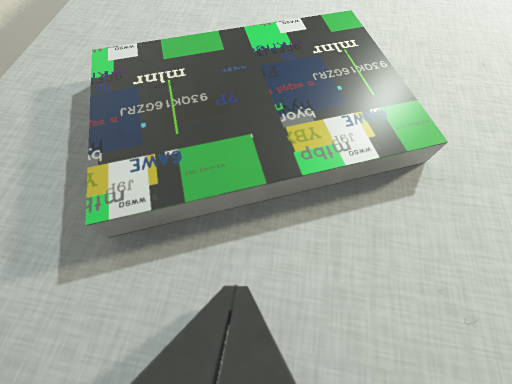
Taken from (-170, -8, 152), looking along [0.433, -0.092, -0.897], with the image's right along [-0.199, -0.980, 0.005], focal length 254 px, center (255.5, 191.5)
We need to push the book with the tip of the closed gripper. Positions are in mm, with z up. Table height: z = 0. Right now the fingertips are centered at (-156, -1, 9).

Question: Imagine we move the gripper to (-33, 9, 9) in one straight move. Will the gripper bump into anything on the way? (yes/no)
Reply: yes
